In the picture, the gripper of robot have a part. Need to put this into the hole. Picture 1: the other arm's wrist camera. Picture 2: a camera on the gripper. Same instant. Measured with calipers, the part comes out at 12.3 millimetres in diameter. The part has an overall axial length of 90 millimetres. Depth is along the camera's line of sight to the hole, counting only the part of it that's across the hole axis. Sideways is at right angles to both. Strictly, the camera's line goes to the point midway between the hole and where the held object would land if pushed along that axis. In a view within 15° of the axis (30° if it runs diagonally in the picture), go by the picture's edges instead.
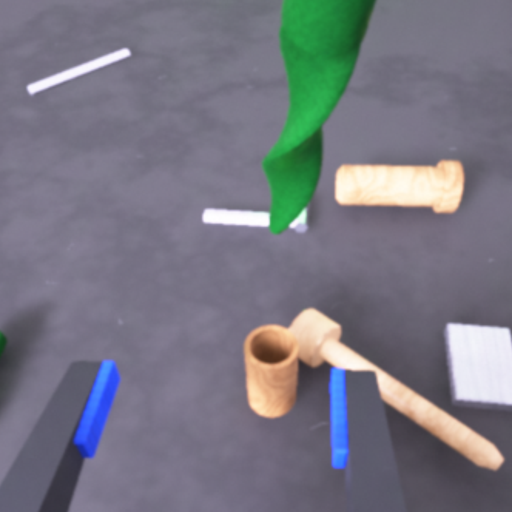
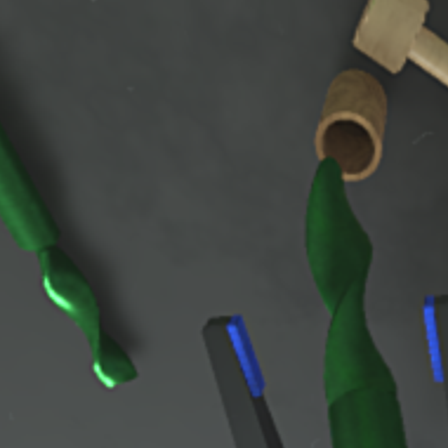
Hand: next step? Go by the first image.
Swing the part's rear end 6.3 deg to the left and 20.3 deg away from the viewer, pivoting on its leading end. Move the part 2.7 mm to the left and 9.2 mm toward the viewer. Then push it straight in.
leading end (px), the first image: (281, 212)
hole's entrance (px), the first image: (271, 346)
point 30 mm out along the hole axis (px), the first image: (270, 271)
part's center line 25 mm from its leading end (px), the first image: (297, 142)
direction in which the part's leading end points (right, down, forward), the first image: [-0.11, 0.28, 0.95]
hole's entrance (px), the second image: (348, 147)
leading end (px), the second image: (329, 183)
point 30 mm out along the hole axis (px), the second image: (335, 207)
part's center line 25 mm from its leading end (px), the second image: (345, 287)
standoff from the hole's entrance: 40.3 mm
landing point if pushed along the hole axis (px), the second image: (348, 103)
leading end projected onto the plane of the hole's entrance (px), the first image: (280, 321)
